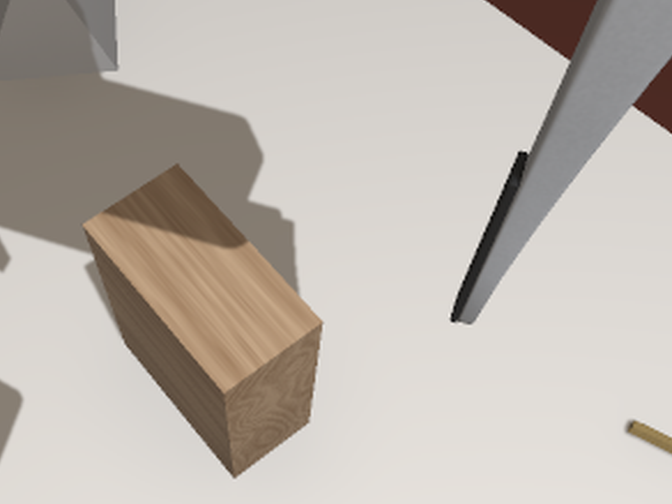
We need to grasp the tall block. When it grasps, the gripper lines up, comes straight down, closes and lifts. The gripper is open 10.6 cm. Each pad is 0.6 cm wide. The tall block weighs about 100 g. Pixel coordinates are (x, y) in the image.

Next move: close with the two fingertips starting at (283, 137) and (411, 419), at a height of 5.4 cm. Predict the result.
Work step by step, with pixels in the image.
Way in: clear.
Between the pads: nothing. They close 1.5 cm to the side of it.
Answer: The fingers miss it, and close on air.
